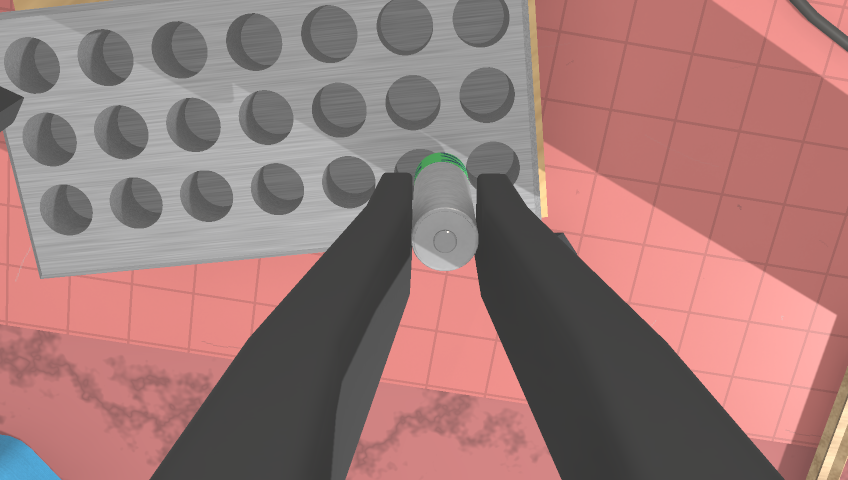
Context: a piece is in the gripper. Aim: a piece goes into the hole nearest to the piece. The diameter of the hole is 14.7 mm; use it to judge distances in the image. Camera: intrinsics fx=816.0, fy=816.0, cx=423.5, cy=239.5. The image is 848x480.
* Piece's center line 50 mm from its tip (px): x=445, y=240
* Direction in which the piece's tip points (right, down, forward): [0.00, -0.33, 0.94]
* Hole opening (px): x=420, y=175

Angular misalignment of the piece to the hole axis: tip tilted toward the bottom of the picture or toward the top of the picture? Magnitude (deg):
Up, 3 deg

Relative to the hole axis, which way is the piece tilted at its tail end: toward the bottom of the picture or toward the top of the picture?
Down
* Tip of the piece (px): x=441, y=178

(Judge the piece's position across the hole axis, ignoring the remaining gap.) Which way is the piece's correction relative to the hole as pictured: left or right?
Left

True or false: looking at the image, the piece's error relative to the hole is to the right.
True
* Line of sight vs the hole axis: 12 deg
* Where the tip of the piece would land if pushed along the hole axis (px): x=440, y=174
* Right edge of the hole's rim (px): x=447, y=175
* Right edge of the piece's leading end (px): x=467, y=178
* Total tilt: 3 deg
